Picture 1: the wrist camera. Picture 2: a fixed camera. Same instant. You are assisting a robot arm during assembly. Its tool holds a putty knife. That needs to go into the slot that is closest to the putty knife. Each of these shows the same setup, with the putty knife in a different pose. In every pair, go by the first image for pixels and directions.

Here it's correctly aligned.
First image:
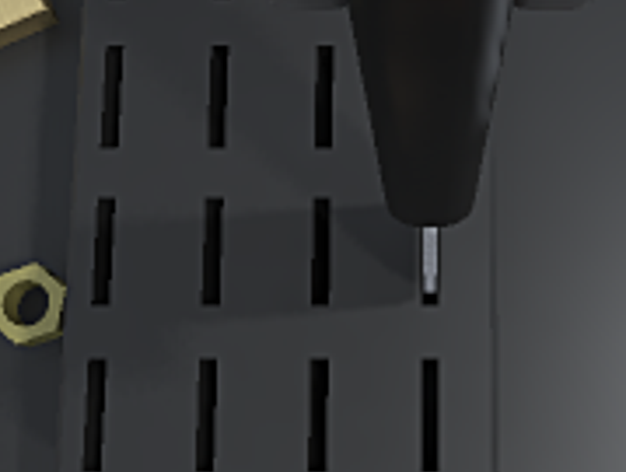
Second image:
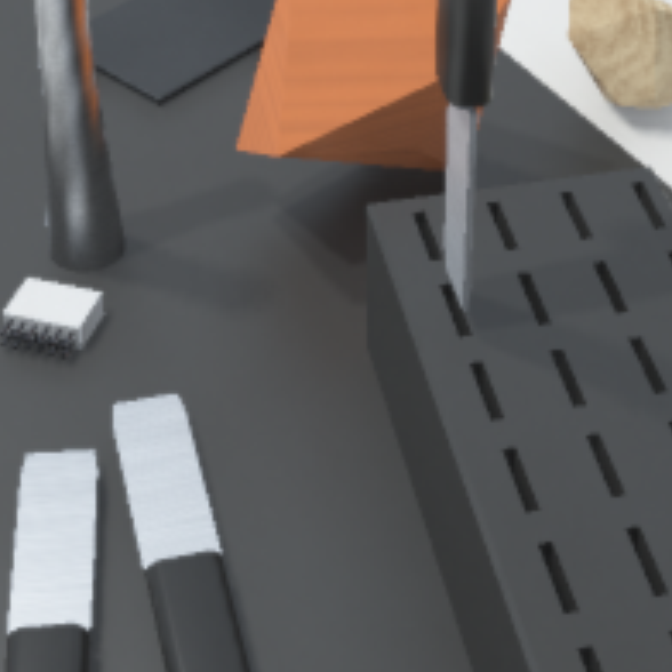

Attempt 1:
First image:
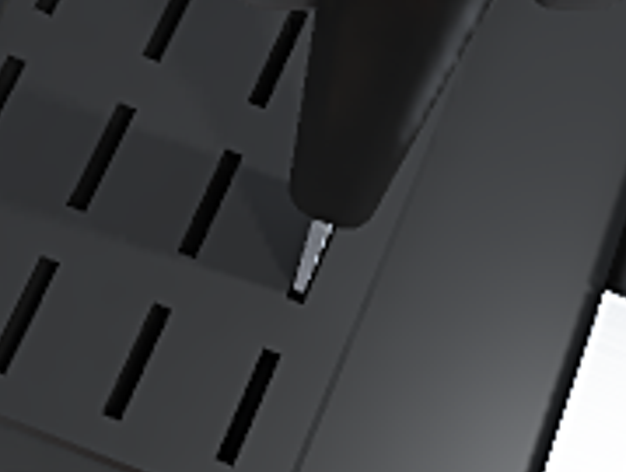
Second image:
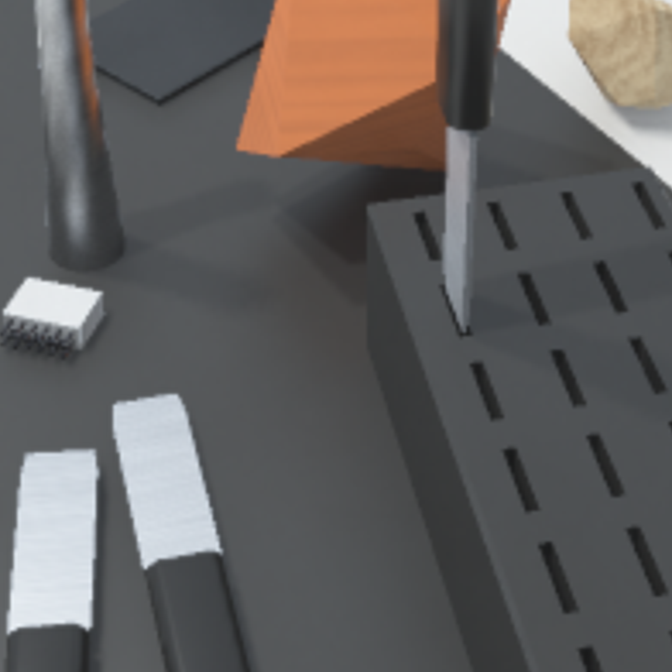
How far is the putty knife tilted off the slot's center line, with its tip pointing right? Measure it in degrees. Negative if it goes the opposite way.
0
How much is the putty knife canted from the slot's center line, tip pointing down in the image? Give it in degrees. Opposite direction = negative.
0
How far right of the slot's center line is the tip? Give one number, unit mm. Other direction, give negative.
0.1

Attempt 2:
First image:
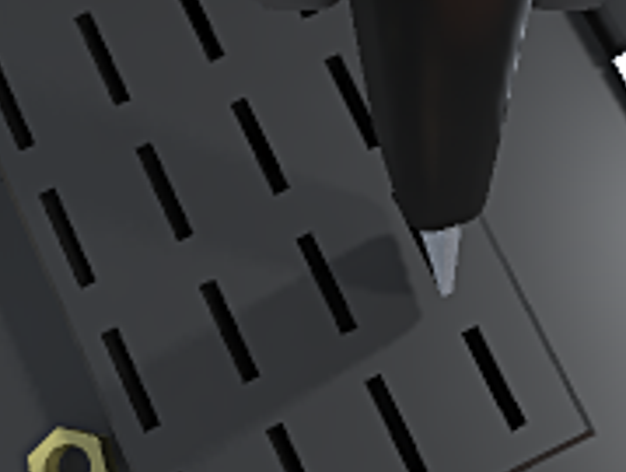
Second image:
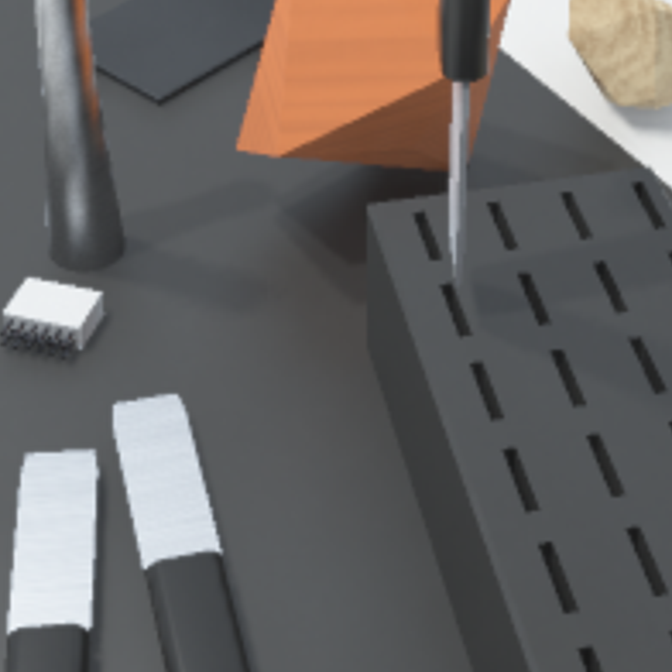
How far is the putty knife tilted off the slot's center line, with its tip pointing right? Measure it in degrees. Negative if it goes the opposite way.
0
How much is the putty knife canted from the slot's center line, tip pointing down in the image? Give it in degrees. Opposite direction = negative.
0
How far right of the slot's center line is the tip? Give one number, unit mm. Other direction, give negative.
1.5
